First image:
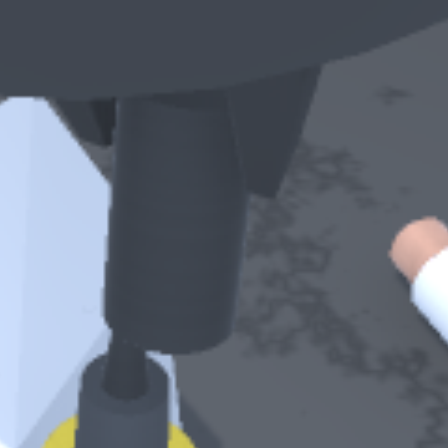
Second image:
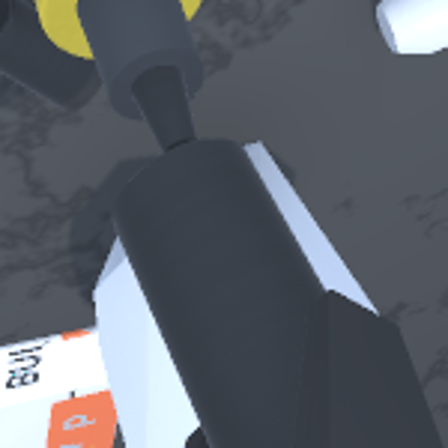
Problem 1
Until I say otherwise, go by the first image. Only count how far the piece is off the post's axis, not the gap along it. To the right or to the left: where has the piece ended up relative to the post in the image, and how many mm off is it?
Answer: To the right, 4.1 mm
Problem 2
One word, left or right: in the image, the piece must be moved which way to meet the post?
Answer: left
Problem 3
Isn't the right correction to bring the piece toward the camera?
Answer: Yes
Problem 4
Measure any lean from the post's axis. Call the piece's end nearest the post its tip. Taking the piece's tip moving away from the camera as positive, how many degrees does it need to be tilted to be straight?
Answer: 7°
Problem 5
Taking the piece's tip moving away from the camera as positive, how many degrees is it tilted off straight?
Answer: -7°
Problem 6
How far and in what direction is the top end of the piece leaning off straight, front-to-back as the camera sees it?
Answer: 7° away from the camera
